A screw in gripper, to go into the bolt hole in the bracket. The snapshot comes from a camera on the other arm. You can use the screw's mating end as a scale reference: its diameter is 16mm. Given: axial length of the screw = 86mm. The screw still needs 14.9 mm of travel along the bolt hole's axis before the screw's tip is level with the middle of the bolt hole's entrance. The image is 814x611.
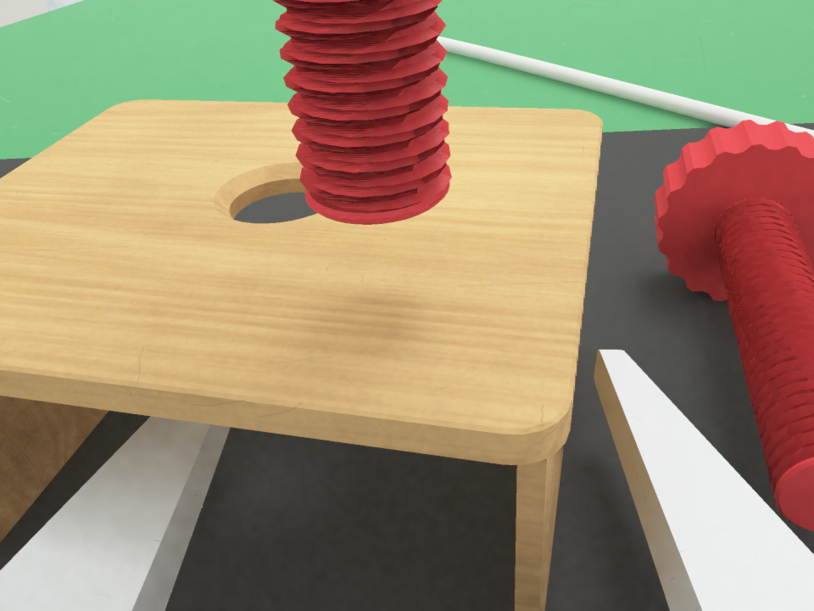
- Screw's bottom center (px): (377, 191)
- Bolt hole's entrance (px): (281, 190)
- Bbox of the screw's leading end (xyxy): [310, 162, 445, 224]
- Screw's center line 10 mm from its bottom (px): (368, 100)
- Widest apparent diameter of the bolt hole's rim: 110 px
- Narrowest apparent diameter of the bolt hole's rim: 47 px
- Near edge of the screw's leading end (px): (387, 223)
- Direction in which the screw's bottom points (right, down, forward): [0.07, 0.82, 0.57]
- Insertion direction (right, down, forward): [0.07, 0.82, 0.57]
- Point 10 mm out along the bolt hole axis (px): (270, 129)
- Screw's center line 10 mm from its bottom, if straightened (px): (368, 100)
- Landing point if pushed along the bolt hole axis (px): (389, 305)
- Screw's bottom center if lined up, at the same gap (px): (264, 96)

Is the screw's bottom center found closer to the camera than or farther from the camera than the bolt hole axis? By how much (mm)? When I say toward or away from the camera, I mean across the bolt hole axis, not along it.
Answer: 35.2 mm closer

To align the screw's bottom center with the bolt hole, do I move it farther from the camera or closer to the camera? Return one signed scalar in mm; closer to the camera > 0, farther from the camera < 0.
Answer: -35.2
